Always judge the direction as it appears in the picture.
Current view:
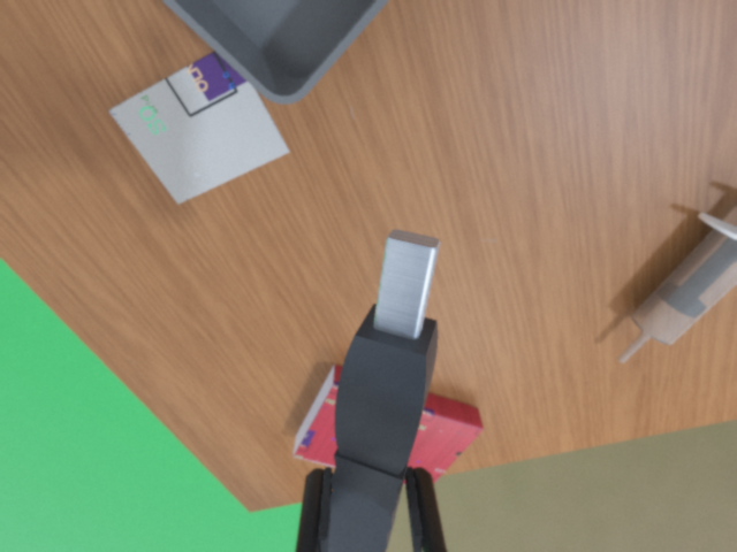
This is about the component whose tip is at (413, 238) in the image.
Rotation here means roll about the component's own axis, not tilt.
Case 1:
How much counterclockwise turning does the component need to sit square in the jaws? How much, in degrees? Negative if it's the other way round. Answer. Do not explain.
+18.7
